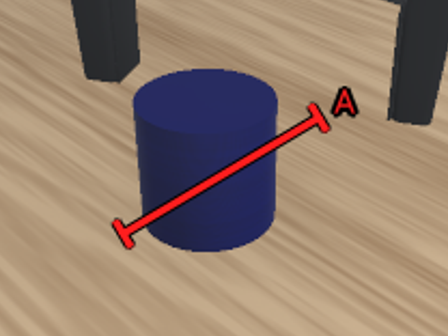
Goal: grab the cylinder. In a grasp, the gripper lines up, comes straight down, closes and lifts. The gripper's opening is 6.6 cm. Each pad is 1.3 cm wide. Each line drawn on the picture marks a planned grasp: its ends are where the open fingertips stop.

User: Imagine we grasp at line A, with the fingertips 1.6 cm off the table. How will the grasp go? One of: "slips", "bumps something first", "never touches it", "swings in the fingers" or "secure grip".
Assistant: secure grip
